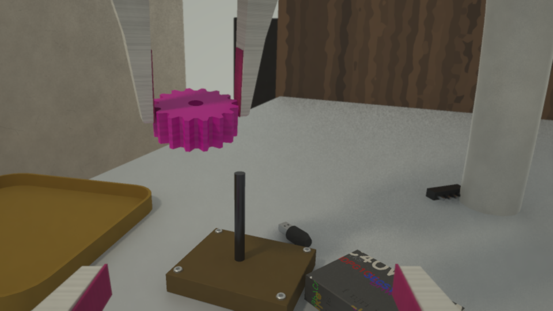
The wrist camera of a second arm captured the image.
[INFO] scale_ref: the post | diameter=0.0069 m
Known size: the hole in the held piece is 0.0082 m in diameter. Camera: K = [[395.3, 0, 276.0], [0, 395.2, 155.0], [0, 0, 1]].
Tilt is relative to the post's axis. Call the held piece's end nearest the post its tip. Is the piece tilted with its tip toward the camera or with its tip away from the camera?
It's tilted 12° with its tip away from the camera.
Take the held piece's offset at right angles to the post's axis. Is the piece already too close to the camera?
Yes
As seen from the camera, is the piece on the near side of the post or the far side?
near
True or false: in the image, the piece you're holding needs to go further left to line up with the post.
False
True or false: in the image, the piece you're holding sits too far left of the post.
True
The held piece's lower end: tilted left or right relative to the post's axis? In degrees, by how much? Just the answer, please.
1 degree left
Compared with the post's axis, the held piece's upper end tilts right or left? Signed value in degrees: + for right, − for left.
+1
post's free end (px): (239, 173)
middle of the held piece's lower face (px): (196, 132)
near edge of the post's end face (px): (240, 175)
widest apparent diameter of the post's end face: 11 px
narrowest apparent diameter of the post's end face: 4 px
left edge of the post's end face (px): (234, 173)
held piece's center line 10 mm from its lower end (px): (196, 115)
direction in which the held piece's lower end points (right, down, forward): [-0.08, 0.87, 0.49]
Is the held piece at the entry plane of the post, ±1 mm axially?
no
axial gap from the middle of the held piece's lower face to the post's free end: 30 mm
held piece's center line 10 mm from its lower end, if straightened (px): (195, 114)
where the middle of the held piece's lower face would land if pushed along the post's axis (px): (198, 180)
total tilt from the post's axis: 12 degrees
